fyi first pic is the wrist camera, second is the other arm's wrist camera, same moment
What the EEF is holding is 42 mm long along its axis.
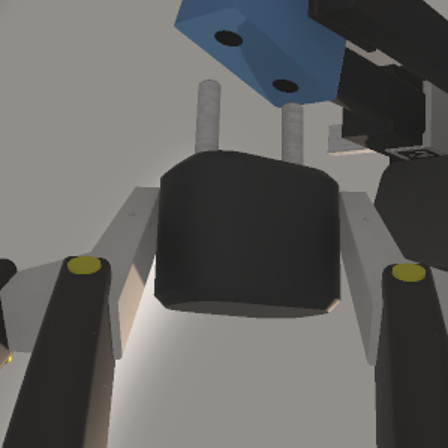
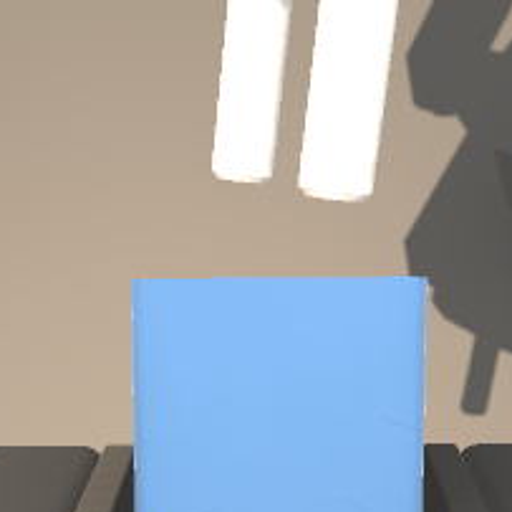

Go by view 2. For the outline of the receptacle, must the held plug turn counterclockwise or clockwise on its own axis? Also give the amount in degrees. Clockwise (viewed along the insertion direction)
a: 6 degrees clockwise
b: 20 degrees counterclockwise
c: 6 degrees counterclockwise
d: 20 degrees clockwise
d
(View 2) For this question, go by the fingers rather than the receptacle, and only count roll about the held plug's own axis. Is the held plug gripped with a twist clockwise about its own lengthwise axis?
yes
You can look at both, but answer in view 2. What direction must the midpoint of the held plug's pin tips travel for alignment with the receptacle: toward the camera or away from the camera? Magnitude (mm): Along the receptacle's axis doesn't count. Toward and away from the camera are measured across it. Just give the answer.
1 mm away
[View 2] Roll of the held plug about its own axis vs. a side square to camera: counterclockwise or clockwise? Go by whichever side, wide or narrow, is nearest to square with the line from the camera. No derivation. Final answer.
counterclockwise
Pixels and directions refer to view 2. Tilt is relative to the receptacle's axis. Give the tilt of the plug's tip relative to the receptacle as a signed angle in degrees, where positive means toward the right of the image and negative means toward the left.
-7°
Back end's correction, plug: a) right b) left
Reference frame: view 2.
b
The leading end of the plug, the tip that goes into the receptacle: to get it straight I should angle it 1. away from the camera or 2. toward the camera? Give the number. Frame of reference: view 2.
2
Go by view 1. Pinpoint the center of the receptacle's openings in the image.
(258, 63)
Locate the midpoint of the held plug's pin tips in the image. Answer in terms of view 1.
(252, 94)
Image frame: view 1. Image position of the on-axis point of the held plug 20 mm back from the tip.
(250, 192)
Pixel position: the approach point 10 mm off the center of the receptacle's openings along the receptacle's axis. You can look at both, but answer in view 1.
(247, 107)
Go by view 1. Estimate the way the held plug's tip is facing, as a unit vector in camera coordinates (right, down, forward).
[0.02, -0.93, 0.36]
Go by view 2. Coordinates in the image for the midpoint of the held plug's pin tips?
(282, 189)
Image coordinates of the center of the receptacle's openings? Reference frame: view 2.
(282, 298)
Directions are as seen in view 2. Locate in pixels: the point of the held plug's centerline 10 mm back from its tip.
(301, 23)
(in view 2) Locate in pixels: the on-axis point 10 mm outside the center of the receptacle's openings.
(282, 141)
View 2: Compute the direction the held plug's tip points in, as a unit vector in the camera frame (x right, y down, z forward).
[-0.11, 0.94, 0.33]
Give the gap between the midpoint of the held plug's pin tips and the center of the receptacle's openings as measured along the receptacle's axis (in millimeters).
7
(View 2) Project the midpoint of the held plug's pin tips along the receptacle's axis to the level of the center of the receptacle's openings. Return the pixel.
(282, 297)
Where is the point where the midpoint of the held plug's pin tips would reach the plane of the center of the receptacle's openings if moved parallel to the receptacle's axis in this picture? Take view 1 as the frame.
(260, 64)
